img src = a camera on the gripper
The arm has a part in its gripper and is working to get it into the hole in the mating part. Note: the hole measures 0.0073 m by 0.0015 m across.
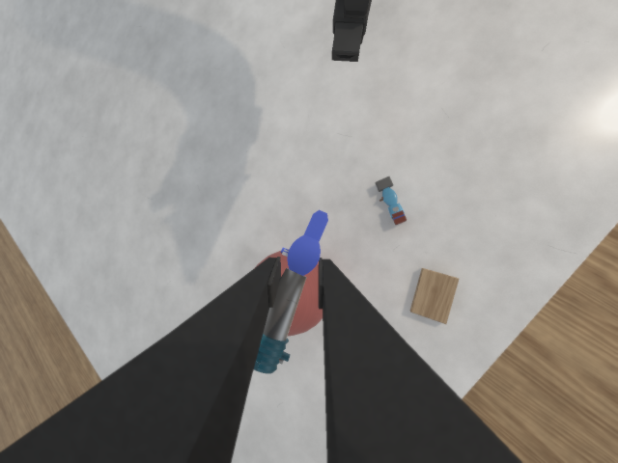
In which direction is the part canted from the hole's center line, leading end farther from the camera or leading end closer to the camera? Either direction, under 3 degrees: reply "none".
farther

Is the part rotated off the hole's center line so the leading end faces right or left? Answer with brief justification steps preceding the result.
Leading end at (323, 211)
50 mm back along its center line: (271, 330)
If it were straight, that would be at (305, 337)
The difference has a component of 34.2 px left
At about 2.59 px/mm, that's 34.2 / 2.59 = 13.2 mm
Its back end leans asin(13.2 / 50) = 15° that way, so its leading end points right
Answer: right

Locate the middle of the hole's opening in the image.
(345, 57)

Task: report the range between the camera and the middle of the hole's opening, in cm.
12.1 cm

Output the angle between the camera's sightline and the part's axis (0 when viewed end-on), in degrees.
78

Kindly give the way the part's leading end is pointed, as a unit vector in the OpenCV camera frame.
[0.40, -0.91, 0.11]

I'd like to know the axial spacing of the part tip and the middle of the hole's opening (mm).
67.1

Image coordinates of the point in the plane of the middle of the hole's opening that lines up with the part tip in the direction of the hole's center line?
(345, 54)
